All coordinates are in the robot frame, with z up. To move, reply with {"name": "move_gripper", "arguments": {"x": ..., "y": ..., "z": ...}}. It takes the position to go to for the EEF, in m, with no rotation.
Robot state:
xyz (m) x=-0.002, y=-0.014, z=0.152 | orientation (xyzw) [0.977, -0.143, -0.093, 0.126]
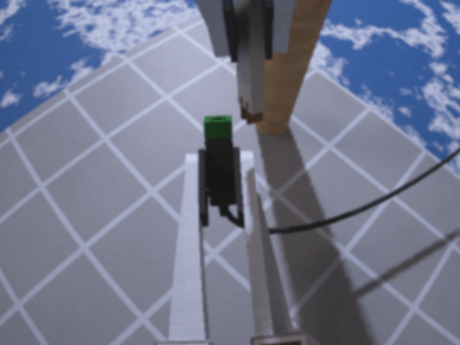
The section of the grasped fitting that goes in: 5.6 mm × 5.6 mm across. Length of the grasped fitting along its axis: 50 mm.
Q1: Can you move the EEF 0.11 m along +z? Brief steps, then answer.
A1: Now at x=-0.002, y=-0.014, z=0.152
Move by x=0.000, y=0.000, z=0.110
x: -0.002 + 0.000 = -0.002
y: -0.014 + 0.000 = -0.014
z: 0.152 + 0.110 = 0.262
Final answer: {"name": "move_gripper", "arguments": {"x": -0.002, "y": -0.014, "z": 0.262}}
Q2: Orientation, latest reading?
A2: [0.977, -0.143, -0.093, 0.126]
